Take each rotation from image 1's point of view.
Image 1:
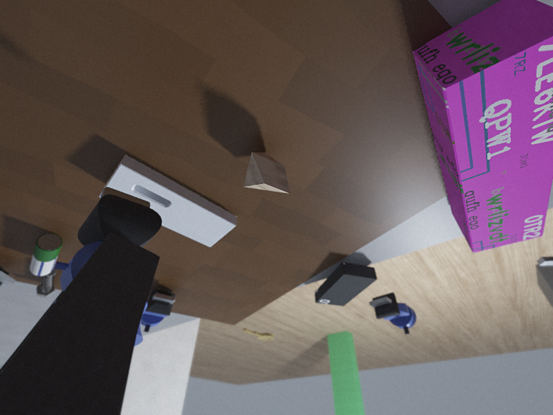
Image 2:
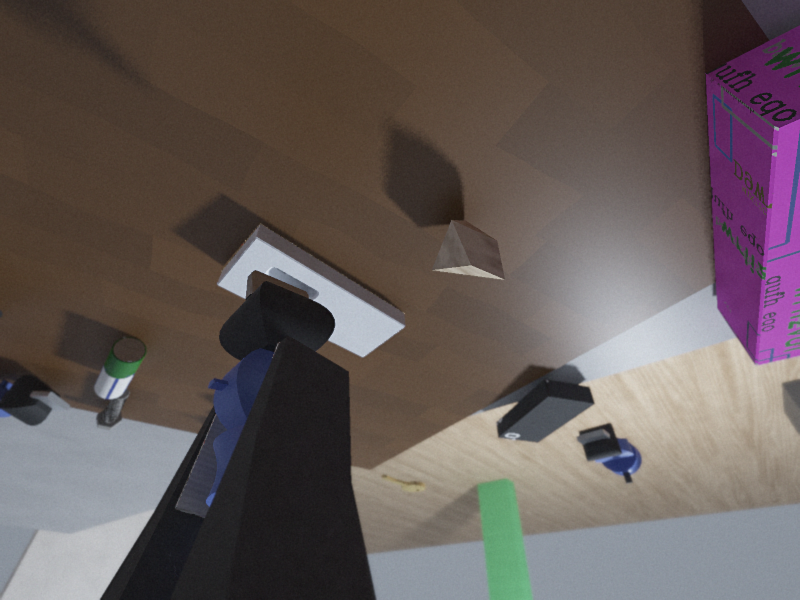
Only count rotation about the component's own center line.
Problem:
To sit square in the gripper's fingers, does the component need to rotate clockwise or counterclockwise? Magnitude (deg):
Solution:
0°
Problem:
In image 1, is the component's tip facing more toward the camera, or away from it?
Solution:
Away
